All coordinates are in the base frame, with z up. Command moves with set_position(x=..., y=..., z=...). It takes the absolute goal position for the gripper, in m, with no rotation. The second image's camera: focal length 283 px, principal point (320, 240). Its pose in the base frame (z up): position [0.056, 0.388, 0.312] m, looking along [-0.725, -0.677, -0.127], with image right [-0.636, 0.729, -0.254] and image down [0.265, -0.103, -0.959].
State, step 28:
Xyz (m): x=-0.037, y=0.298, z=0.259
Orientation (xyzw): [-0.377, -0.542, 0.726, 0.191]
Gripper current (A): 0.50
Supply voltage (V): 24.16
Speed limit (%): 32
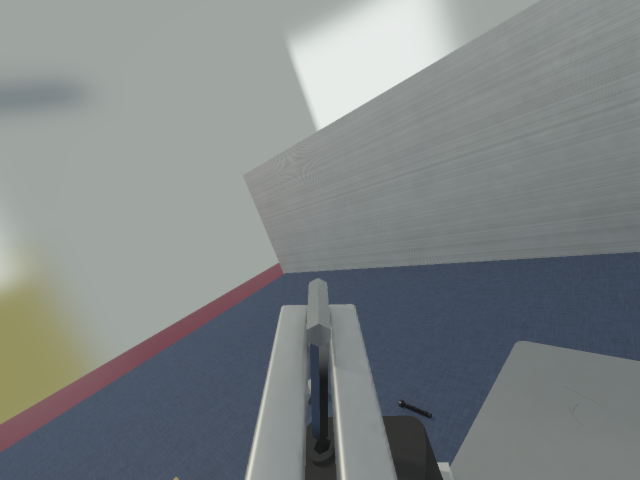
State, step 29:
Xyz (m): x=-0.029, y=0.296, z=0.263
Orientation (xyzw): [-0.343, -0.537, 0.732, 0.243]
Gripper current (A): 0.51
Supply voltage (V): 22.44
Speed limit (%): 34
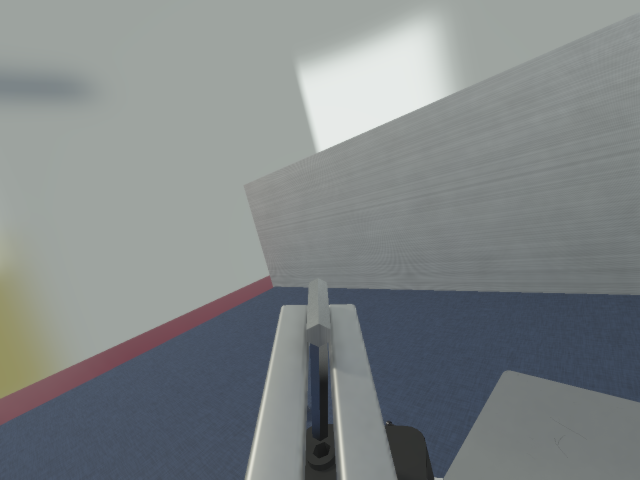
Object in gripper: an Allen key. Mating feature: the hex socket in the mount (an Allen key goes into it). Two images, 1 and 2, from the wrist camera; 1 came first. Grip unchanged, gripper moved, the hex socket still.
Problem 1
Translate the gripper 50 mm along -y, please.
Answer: set_position(x=-0.029, y=0.246, z=0.263)
